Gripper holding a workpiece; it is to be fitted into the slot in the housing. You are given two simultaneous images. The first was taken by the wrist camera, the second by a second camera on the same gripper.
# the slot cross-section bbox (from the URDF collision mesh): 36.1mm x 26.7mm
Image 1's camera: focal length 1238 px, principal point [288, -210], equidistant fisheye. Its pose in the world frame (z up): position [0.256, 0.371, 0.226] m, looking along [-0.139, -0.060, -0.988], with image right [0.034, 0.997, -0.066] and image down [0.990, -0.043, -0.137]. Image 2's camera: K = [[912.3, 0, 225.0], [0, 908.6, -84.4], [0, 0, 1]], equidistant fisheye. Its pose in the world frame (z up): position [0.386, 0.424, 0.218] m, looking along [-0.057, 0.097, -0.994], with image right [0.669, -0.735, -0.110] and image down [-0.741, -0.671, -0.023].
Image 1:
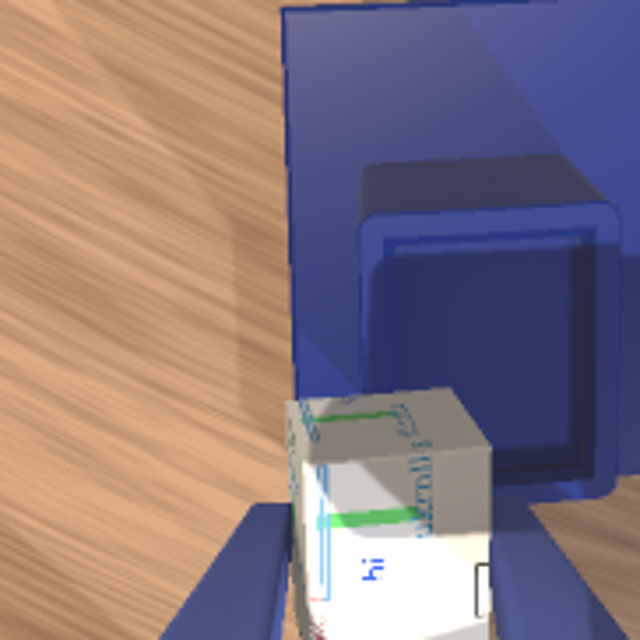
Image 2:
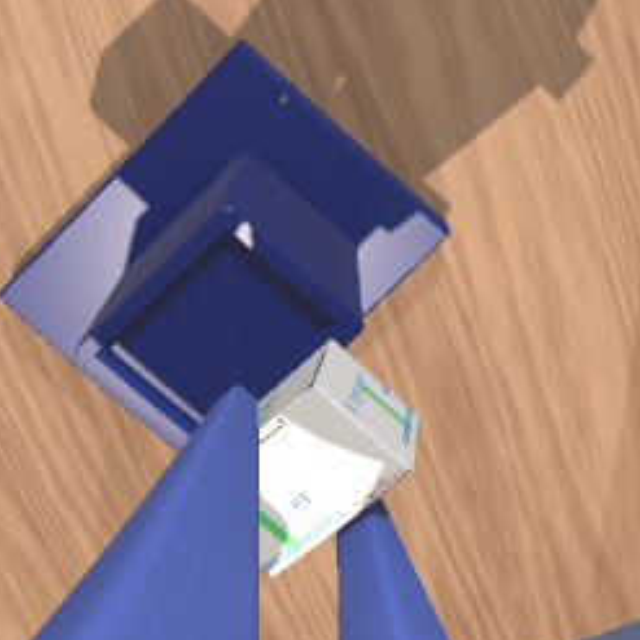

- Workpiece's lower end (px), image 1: [370, 500]
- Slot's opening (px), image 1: [492, 364]
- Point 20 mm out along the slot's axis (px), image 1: [506, 413]
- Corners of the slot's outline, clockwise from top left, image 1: [394, 247], [585, 237], [584, 470], [399, 482]
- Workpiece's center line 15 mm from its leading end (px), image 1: [391, 552]
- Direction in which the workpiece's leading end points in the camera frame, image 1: [-0.09, 0.15, 0.98]
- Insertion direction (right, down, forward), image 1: [0.07, 0.14, 0.99]
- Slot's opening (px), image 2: [215, 344]
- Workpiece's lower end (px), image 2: [312, 431]
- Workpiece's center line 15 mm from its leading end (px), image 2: [298, 470]
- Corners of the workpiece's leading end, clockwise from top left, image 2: [211, 442], [331, 337], [418, 415], [293, 515]
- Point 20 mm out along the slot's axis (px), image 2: [201, 392]
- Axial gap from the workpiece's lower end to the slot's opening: 24.5 mm
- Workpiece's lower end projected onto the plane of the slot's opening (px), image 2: [315, 367]
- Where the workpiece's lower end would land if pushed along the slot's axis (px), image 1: [371, 431]
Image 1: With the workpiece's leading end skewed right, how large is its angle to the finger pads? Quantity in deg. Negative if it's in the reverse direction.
-9
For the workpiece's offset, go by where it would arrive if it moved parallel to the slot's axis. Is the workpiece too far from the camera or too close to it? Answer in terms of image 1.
Too far from the camera, by 7.7 mm.
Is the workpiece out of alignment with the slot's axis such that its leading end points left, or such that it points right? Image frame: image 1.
Left
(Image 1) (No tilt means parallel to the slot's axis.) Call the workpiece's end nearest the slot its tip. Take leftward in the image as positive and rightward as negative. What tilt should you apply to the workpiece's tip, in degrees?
-9°
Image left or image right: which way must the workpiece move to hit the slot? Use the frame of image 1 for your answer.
Image right
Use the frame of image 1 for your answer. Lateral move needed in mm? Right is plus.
18.2 mm
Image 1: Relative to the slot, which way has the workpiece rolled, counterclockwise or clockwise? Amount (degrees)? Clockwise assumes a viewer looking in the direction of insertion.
0°
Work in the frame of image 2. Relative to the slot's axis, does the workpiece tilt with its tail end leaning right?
No
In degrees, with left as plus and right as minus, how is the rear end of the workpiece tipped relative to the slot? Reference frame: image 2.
+8°
